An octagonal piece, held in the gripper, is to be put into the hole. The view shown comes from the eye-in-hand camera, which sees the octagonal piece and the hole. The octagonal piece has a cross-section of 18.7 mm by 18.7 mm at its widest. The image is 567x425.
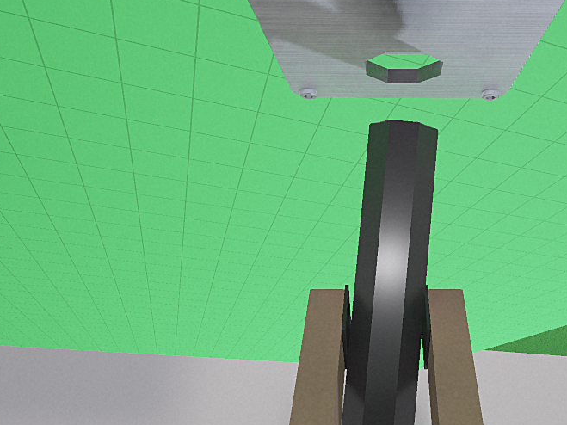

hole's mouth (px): x=403, y=68
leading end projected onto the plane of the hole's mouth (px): x=403, y=67
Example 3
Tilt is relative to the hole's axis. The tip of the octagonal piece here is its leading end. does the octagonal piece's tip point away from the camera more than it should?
no
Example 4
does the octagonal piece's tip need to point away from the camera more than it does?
yes
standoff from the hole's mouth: 18.0 mm
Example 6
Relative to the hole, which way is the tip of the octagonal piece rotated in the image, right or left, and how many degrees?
Right, 5 degrees
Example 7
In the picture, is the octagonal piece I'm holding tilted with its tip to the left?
No
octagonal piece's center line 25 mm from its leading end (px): x=395, y=219
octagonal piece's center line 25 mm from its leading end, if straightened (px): x=403, y=219
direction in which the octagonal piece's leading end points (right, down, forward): [0.09, -0.99, 0.08]
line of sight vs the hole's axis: 67°
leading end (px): x=403, y=129
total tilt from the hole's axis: 5°
